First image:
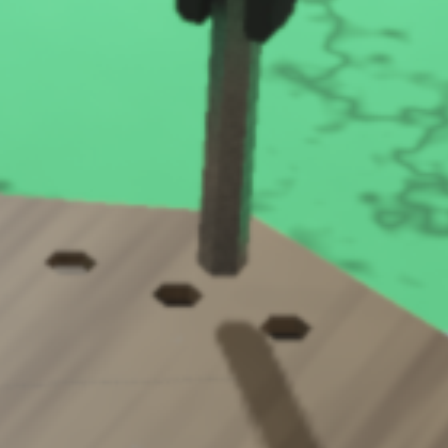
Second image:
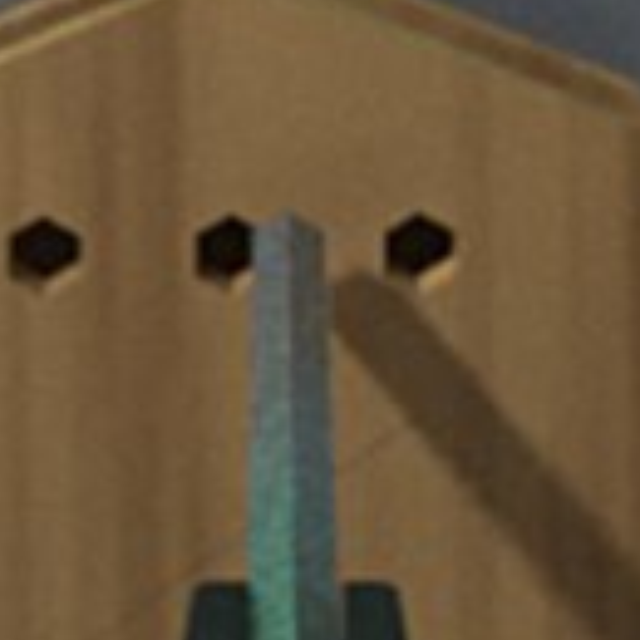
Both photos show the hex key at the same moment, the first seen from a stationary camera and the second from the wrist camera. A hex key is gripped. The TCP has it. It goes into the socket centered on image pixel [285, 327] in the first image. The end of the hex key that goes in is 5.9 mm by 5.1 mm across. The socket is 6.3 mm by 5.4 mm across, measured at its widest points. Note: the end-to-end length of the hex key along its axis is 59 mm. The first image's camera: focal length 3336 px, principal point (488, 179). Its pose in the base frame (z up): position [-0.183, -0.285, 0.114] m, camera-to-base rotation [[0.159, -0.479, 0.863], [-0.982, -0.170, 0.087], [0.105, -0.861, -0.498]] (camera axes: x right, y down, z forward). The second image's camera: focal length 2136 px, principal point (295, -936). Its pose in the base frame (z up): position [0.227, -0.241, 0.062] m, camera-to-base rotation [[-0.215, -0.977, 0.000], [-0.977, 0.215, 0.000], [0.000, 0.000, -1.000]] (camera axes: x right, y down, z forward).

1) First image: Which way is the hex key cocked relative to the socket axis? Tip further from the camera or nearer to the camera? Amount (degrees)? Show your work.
If it were straight, the hex key would be seen about 58° from end-on
It's seen about 55° from end-on
Its tail end leans 58 - 55 = 3° nearer to the camera, so its tip points further from the camera
Final answer: further, 3°
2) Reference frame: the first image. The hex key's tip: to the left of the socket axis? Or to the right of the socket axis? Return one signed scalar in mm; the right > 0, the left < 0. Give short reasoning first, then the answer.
Tip at (222, 266), socket at (285, 327)
Gap along the axis ≈ 3.9 mm
Pushed straight in, it lands at (219, 294)
Its miss has a component of 68.6 px to the left
Scale that way ≈ 8.59 px/mm
Offset = 68.6 / 8.59 = 8.0 mm
Final answer: -8.0
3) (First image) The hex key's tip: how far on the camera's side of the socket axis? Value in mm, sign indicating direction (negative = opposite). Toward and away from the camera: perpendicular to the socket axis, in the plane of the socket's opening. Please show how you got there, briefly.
The first image: tip at (222, 266), socket at (285, 327)
The second image: tip at (288, 247), socket at (419, 253)
Let g be the gap along the axis, d the offset away from the first image's camera, and s the offset to the right in the first image
s ≈ -8.0 mm
In the first image it looks 6.5 mm out along the axis: 0.84 g + 0.54 d + 0.01 s = 6.5
In the second image it looks -1.2 mm out along the axis: 0.49 g - 0.84 d - 0.25 s = -1.2
Solving: g = 3.9 mm, d = 6.1 mm
Final answer: -6.1
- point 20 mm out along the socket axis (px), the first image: (299, 179)
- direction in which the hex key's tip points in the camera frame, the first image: [-0.09, 0.83, 0.55]
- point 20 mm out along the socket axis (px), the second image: (437, 425)
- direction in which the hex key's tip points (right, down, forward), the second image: [-0.01, -0.06, 1.00]
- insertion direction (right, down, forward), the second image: [0.00, 0.00, 1.00]
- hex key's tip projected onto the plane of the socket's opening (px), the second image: (288, 218)
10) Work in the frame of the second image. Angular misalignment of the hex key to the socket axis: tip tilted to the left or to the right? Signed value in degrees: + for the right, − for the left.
0
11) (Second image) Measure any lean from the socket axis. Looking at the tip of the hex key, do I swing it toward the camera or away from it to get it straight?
Away
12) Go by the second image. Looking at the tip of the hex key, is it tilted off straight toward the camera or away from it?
Toward
